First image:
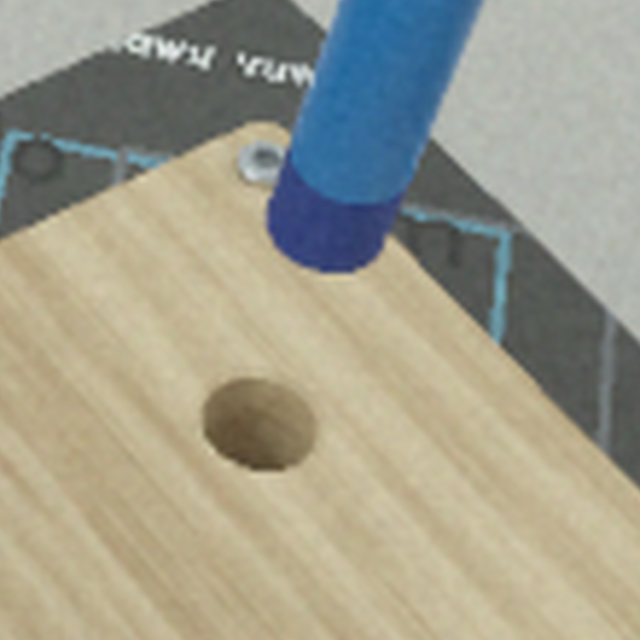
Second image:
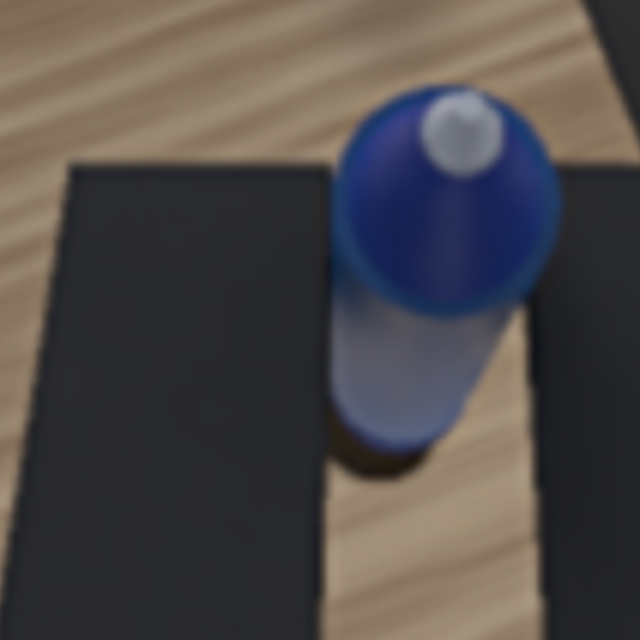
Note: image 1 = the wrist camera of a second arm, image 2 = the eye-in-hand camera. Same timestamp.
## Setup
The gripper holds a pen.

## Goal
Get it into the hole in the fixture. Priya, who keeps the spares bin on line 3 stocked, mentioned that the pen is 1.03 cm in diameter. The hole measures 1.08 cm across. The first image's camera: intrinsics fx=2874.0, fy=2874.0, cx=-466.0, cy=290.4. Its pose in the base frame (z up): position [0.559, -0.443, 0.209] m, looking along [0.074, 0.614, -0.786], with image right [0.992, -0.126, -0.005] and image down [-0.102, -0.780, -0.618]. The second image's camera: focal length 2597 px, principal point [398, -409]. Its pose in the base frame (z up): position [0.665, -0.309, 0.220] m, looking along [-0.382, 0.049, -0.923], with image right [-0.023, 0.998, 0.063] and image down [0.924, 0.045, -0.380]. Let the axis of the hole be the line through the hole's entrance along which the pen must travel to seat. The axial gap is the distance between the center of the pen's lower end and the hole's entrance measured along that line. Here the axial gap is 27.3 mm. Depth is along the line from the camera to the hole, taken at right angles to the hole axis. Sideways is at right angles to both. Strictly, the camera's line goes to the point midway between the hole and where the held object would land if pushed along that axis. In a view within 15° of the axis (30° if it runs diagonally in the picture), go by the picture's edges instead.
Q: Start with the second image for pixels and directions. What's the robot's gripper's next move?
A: Swing the pen's tail end 2° right, pivoting on its leading end. Then slide it straight in.
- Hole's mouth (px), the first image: [260, 419]
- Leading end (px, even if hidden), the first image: [322, 233]
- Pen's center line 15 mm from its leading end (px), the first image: [364, 121]
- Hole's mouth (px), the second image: [379, 414]
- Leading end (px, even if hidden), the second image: [400, 381]
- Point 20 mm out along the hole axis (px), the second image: [394, 391]
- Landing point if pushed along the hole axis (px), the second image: [379, 414]
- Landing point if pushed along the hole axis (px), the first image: [260, 419]
